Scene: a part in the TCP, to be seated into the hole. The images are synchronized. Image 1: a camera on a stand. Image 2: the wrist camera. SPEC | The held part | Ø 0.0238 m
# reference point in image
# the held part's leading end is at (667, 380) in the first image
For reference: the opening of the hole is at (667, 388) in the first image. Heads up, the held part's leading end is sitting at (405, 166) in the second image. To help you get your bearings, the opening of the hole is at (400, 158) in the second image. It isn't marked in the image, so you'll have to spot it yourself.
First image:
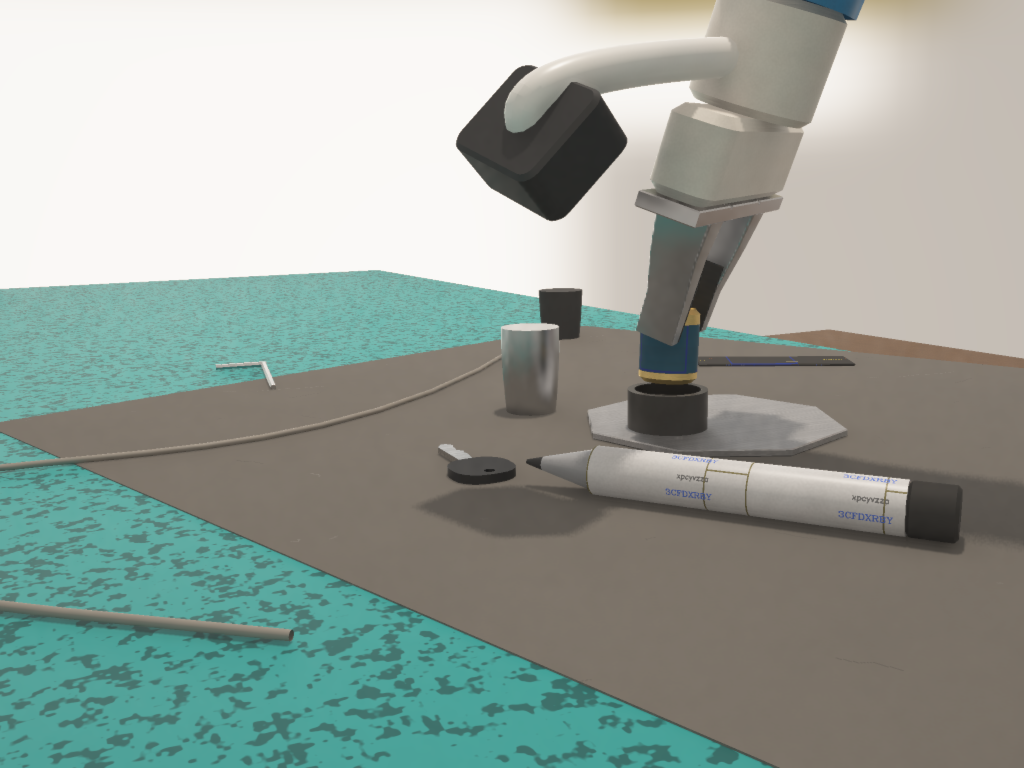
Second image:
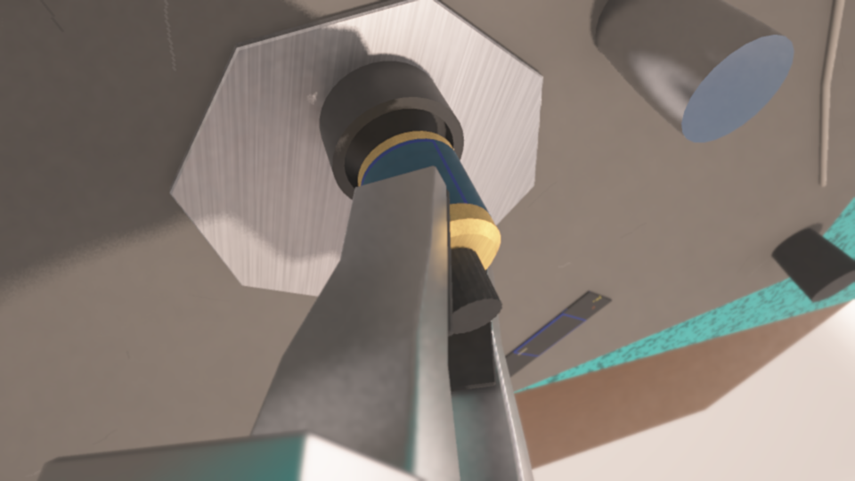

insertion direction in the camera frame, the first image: [0.02, 0.98, 0.18]
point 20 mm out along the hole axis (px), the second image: (427, 215)
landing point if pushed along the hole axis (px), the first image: (667, 388)
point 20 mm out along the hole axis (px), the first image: (668, 340)
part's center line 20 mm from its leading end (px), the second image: (433, 229)
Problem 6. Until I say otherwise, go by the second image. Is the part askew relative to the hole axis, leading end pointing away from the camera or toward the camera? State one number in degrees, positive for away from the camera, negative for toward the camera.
-3
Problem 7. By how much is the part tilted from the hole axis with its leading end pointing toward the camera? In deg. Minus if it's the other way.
3
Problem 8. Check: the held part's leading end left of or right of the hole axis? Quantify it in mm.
0.1 mm right
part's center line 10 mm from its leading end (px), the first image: (668, 356)
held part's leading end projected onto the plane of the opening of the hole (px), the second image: (401, 158)
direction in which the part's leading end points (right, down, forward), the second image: [-0.34, -0.76, 0.56]
